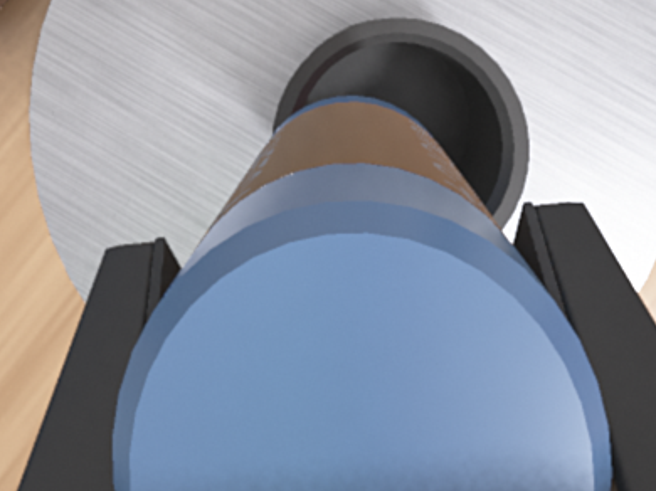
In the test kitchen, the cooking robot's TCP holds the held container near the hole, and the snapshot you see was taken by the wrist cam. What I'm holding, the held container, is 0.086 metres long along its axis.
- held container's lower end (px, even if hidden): (351, 195)
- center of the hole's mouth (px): (399, 146)
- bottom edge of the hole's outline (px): (400, 253)
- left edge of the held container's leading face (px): (263, 194)
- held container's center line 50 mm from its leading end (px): (354, 290)
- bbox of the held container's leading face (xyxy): [263, 105, 440, 286]
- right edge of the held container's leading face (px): (441, 196)
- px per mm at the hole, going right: 4.7
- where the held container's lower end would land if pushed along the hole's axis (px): (351, 183)
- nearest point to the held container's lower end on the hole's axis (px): (404, 155)
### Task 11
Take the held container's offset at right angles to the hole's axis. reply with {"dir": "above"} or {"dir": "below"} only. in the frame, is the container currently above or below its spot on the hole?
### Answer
{"dir": "below"}
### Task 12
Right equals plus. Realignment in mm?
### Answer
10.4 mm
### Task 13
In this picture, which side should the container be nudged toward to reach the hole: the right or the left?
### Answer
It should be nudged toward the right.
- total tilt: 0°
